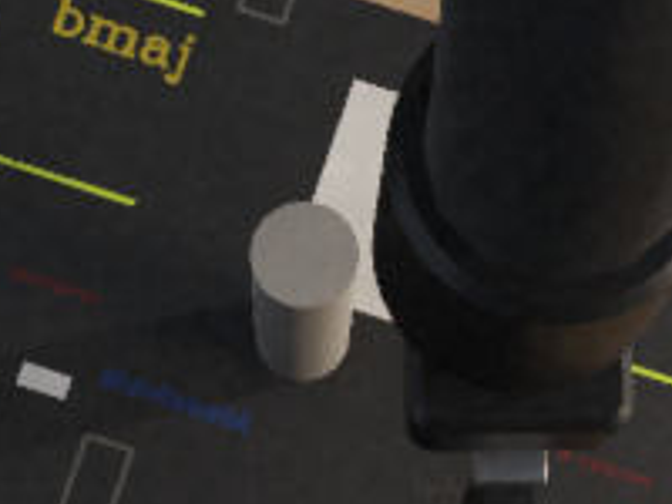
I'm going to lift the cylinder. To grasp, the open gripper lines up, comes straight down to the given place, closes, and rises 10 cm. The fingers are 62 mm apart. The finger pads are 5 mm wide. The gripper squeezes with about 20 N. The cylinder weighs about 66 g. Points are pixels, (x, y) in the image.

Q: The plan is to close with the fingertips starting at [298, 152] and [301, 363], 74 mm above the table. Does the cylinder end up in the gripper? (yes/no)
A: yes
